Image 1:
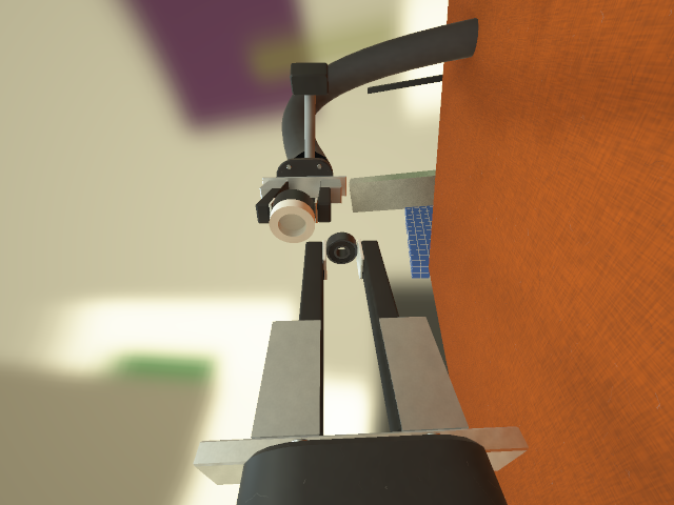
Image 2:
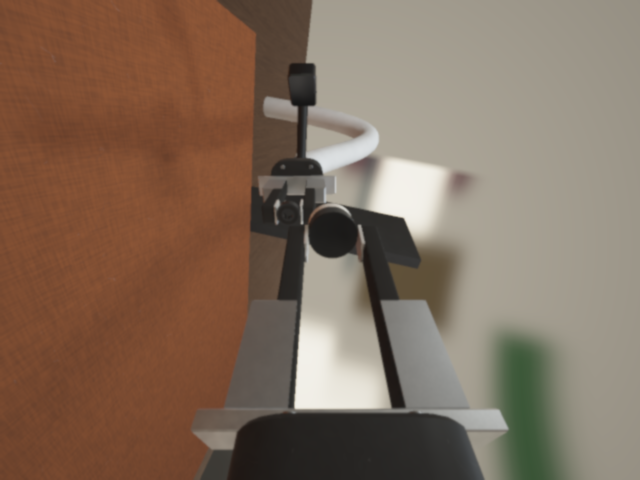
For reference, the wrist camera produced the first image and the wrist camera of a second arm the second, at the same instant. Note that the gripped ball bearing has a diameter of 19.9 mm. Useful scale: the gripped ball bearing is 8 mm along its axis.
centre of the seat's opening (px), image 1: (292, 225)
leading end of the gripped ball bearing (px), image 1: (341, 244)
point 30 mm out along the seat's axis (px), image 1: (289, 253)
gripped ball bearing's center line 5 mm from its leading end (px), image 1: (341, 249)
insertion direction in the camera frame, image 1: [-0.06, -0.68, 0.73]
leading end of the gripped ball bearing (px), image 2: (288, 215)
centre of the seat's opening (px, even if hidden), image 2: (330, 225)
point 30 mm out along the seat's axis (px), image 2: (327, 214)
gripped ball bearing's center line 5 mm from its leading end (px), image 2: (288, 213)
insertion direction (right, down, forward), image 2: [0.03, 0.37, -0.93]
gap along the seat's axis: 25.0 mm
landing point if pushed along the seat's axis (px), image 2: (285, 224)
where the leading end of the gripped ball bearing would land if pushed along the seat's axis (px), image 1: (338, 222)
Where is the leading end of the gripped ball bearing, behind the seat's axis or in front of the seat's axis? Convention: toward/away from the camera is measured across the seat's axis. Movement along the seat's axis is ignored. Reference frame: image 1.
in front
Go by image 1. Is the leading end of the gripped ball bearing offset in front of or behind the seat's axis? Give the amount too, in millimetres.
3.0 mm in front
